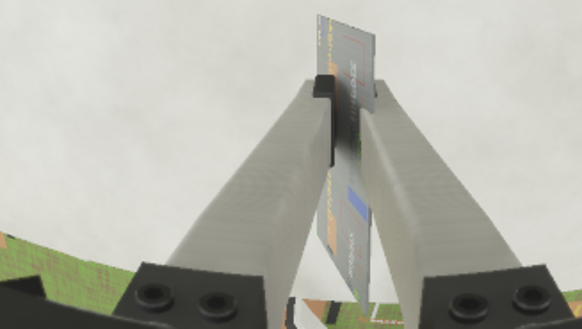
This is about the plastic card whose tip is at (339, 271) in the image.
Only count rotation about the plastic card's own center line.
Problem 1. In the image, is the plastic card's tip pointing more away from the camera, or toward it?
away

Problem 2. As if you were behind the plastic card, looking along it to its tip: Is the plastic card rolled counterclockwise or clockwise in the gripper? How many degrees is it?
counterclockwise, 18°
